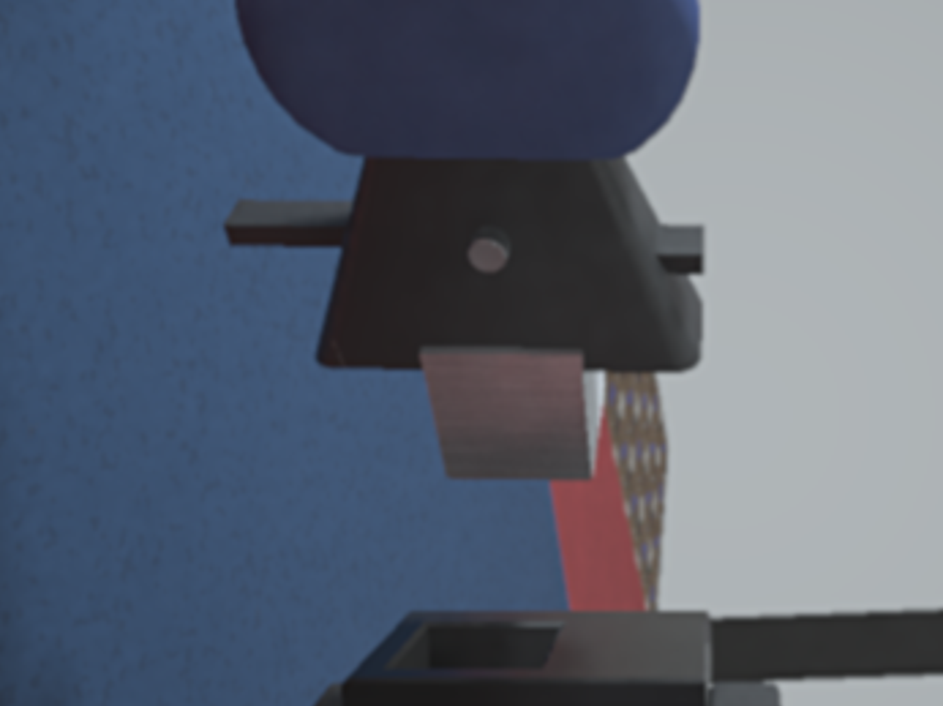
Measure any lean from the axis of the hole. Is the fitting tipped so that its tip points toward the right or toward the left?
Its tip points toward the right.
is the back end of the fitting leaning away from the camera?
no
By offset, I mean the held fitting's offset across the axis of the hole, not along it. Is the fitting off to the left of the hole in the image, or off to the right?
It's off to the right.
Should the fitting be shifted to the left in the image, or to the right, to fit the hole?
It should be shifted to the left.
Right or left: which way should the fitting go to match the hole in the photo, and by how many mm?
Left, 6.8 mm
